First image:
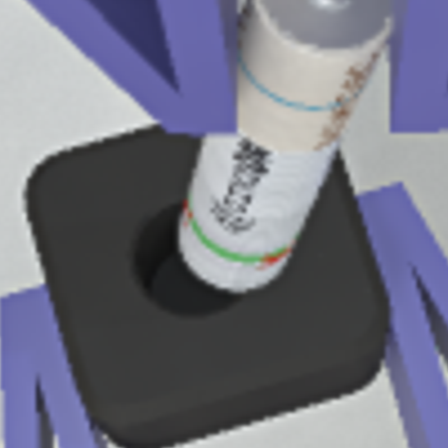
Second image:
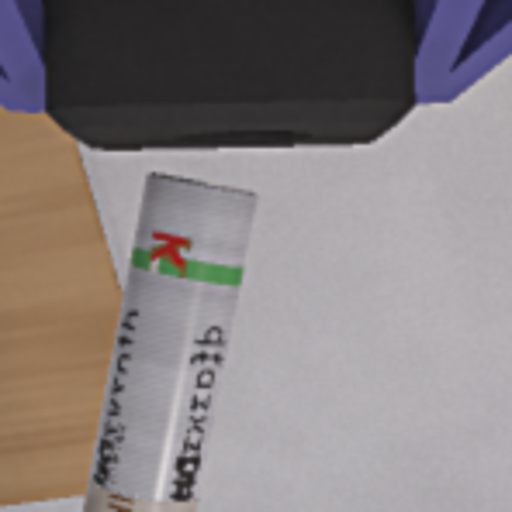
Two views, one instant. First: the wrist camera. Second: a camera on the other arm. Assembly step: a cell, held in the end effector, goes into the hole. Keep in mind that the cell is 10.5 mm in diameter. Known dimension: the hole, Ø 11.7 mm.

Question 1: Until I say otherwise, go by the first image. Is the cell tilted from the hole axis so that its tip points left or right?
left

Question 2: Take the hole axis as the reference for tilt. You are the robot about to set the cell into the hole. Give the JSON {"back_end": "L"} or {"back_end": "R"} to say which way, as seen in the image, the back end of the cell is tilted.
{"back_end": "R"}

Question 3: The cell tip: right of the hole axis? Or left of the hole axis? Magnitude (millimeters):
right, 4 mm

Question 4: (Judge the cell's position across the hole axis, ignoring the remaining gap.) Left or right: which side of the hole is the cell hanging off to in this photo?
right

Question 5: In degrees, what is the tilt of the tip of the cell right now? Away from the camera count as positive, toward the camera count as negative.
-3°

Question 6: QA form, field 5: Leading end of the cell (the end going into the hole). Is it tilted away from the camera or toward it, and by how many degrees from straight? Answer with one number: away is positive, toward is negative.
-3°
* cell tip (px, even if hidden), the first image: (234, 240)
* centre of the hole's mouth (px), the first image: (194, 254)
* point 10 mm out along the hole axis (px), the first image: (186, 221)
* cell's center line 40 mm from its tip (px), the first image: (316, 19)
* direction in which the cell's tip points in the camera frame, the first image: [-0.21, 0.31, 0.93]
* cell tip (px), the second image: (203, 182)
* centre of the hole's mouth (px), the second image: (244, 137)
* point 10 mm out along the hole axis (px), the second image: (246, 244)
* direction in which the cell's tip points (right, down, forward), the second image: [0.19, -0.98, -0.07]
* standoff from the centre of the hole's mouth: 4 mm
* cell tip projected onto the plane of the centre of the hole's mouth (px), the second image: (202, 137)
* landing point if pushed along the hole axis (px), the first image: (236, 253)

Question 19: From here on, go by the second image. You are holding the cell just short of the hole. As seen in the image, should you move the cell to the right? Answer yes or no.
Yes

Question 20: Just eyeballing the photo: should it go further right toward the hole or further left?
It should go further right.
